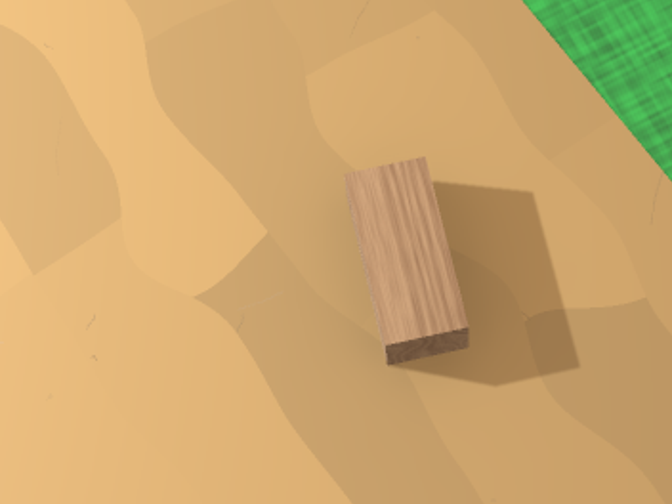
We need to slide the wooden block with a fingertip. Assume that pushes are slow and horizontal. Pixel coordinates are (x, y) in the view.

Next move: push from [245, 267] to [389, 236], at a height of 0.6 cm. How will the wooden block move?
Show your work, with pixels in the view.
In the view, it goes mostly right.
The center of mass is at [406, 260].
The push's line passes above the center of mass.
Pushing right, above the center of mass, turns it clockwise.
Answer: It slides, and turns clockwise by about 40° (seen from above).
